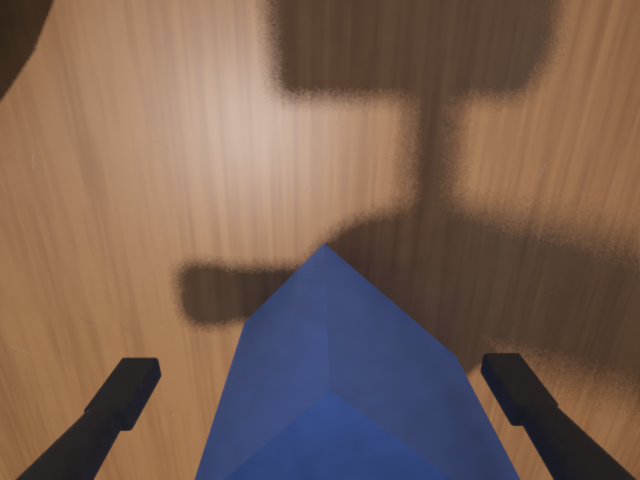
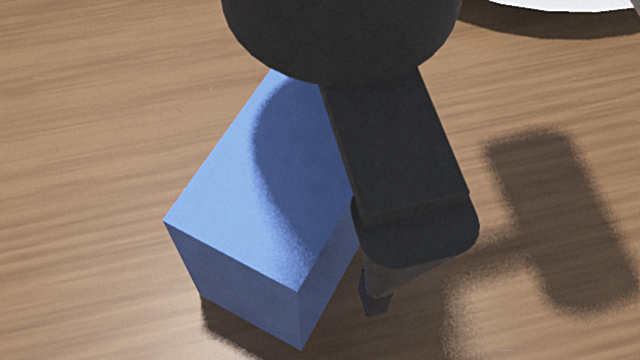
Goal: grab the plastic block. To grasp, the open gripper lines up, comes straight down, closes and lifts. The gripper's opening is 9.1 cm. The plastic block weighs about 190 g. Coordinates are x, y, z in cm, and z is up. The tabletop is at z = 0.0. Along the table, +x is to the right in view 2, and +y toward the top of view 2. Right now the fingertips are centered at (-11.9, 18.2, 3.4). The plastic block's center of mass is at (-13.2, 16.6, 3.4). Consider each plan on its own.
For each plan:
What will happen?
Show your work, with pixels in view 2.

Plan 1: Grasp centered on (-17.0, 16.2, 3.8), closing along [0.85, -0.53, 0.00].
Open fingertips: (80, 149) and (295, 279)
Their height above the table: 3.8 cm
Way in: a finger hits the plastic block at (301, 236).
Answer: A finger hits the plastic block on the way in.

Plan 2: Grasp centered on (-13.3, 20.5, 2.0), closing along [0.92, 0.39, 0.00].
Open fingertips: (183, 171) and (398, 96)
Their height above the table: 2.0 cm
Way in: clear.
The fingers overlap it by 4.9 cm from their tips.
They only catch its edge, so the first finger pushes it aside.
Answer: A finger catches its edge, and pushes it aside.

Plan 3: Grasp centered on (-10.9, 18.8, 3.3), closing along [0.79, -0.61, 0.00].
Open fingertips: (261, 90) and (463, 224)
Their height above the table: 3.3 cm
Way in: clear.
The fingers overlap it by 3.6 cm from their tips.
Width at the pads: 4.3 cm
Once gripped, the pads press on it head-on.
Weight: about 190 g
Center of mass: (294, 206), 3.4 cm horizontally from the middle of where it's gripped
The pads can hold that.
Answer: It's held firmly, and lifts cleanly.

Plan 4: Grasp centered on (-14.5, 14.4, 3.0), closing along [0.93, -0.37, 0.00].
Open fingertips: (135, 225) and (381, 321)
Their height above the table: 3.0 cm
Way in: clear.
The fingers overlap it by 3.9 cm from their tips.
Width at the pads: 4.4 cm
Once gripped, the pads press on it about 5° from head-on.
Weight: about 190 g
Center of mass: (294, 206), 2.5 cm horizontally from the middle of where it's gripped
The pads can hold that.
Answer: It's held firmly, and lifts cleanly.

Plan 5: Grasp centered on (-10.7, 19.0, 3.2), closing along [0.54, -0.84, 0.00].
Open fingertips: (298, 65) and (439, 247)
Their height above the table: 3.2 cm
Way in: clear.
The fingers overlap it by 3.7 cm from their tips.
They meet a corner or a slope.
That's too steep for friction to hold.
Answer: It slips out as the fingers close.

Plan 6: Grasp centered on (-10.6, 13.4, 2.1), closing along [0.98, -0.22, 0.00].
Open fingertips: (241, 279) and (502, 337)
Their height above the table: 2.1 cm
Way in: a finger hits the plastic block at (219, 233).
Answer: A finger hits the plastic block on the way in.

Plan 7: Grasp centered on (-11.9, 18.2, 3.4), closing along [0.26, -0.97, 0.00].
Open fingertips: (300, 68) and (367, 285)
Their height above the table: 3.4 cm
Way in: clear.
The fingers overlap it by 3.5 cm from their tips.
They meet a corner or a slope.
That's too steep for friction to hold.
Answer: It slips out as the fingers close.

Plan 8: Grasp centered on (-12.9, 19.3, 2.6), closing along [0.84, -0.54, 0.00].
Open fingertips: (208, 95) and (410, 209)
Their height above the table: 2.6 cm
Way in: clear.
The fingers overlap it by 4.2 cm from their tips.
Width at the pads: 4.5 cm
Once gripped, the pads press on it about 10° from head-on.
Weight: about 190 g
Center of mass: (294, 206), 2.5 cm horizontally from the middle of where it's gripped
The pads can hold that.
Answer: It's held firmly, and lifts cleanly.
